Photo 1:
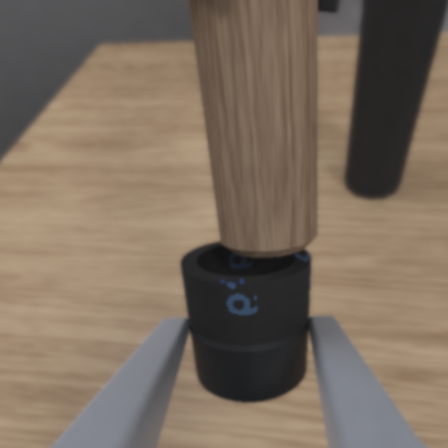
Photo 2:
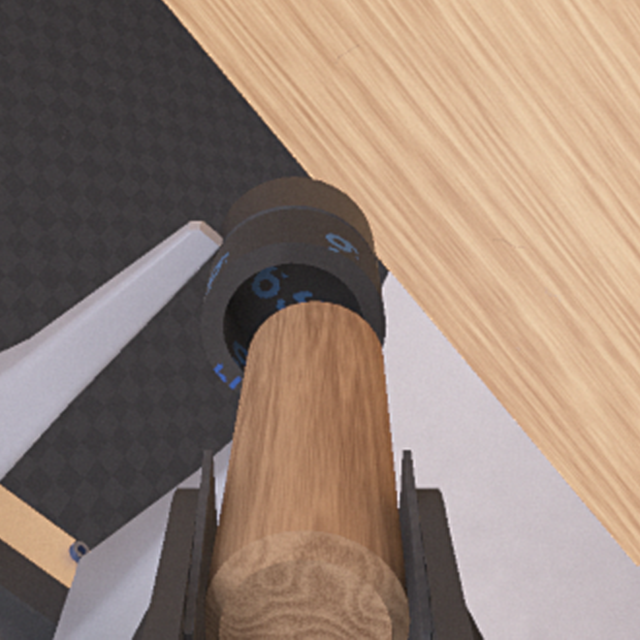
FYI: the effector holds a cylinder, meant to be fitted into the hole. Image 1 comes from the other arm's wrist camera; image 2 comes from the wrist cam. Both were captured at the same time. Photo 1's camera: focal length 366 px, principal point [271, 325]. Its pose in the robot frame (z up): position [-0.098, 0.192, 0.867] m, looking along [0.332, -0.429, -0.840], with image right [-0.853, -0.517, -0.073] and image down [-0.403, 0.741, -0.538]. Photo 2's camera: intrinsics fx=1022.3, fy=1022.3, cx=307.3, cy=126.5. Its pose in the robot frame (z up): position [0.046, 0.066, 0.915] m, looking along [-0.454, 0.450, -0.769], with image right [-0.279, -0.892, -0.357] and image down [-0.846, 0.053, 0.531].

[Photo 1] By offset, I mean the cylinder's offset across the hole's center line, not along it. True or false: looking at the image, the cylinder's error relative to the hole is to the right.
True
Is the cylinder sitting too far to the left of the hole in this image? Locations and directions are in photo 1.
No
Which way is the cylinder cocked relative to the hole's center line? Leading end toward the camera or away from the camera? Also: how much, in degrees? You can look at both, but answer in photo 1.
Toward, 1°
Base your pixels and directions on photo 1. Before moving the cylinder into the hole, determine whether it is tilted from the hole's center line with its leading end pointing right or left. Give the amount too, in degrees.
Right, 3°
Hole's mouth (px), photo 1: [246, 257]
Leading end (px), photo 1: [269, 244]
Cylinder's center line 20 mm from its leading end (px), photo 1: [262, 148]
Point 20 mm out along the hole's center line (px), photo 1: [241, 165]
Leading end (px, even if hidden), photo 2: [316, 359]
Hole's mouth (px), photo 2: [293, 328]
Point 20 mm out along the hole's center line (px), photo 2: [291, 392]
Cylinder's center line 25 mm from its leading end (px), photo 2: [312, 442]
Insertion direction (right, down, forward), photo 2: [0.00, -0.29, 0.96]
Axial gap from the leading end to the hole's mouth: 3.2 mm
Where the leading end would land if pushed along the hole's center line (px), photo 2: [315, 349]
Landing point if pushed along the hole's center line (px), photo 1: [269, 257]
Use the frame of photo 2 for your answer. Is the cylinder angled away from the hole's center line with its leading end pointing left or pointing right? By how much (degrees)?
Right, 1°
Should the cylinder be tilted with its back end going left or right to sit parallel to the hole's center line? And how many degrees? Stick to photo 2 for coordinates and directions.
Right, 1°
